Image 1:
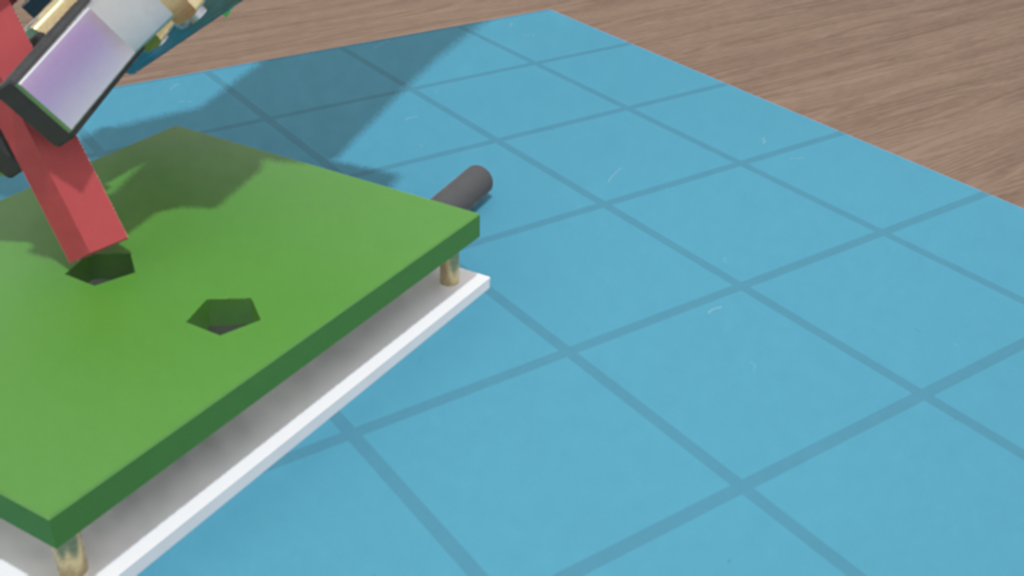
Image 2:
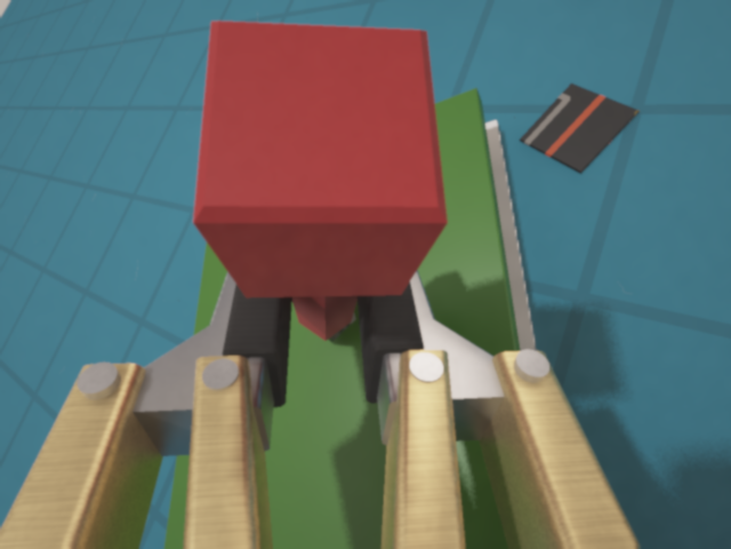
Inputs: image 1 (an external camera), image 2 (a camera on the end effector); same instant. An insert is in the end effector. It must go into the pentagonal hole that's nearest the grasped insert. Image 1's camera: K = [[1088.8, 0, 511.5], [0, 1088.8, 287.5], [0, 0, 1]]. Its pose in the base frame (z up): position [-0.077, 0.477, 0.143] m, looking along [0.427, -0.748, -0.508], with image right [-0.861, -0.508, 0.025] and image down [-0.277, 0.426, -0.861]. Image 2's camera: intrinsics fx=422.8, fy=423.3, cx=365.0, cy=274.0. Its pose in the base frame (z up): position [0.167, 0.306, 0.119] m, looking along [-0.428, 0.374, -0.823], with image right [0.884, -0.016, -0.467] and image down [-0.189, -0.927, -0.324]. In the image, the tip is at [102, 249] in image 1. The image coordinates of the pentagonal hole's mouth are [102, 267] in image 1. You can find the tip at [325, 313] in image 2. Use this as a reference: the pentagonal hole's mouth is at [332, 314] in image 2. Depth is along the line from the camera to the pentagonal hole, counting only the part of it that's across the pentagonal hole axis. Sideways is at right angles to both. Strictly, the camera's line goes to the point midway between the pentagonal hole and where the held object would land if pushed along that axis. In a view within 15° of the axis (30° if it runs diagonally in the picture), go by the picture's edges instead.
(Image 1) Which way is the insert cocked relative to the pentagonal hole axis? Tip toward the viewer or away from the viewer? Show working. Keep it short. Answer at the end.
If it were straight, the insert would be seen about 63° from end-on
It's seen about 92° from end-on
Its rear end leans 92 - 63 = 29° away from the viewer, so its tip points toward the viewer
=> Toward
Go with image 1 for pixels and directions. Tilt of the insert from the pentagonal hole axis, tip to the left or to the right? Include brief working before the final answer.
Tip at [102, 249]
30 mm back along its center line: [38, 123]
If it were straight, that would be at [78, 121]
The difference has a component of 40.3 px to the left
At about 5.06 px/mm, that's 40.3 / 5.06 = 8.0 mm
Its rear end leans asin(8.0 / 30) = 15° that way, so its tip points to the right
=> Right
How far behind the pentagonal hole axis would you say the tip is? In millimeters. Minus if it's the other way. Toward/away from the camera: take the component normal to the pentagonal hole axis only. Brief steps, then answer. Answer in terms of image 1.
Image 1: tip at [102, 249], pentagonal hole at [102, 267]
Image 2: tip at [325, 313], pentagonal hole at [332, 314]
Let g be the gap along the axis, d the offset away from image 1's camera, and s the offset to the right in image 1
s ≈ 0.6 mm
In image 1 it looks 4.0 mm out along the axis: 0.88 g + 0.47 d = 4.0
In image 2 it looks 1.8 mm out along the axis: 0.59 g - 0.8 d + 0.11 s = 1.8
Solving: g = 4.1 mm, d = 0.8 mm
=> +0.8
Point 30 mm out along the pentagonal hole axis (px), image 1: [78, 142]
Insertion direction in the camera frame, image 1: [-0.03, 0.86, 0.51]
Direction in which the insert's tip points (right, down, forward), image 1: [0.41, 0.90, 0.14]
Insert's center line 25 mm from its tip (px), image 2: [324, 288]
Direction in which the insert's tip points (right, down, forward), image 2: [-0.09, 0.30, 0.95]
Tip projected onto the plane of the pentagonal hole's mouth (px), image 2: [333, 317]
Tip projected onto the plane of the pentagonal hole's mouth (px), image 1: [105, 265]
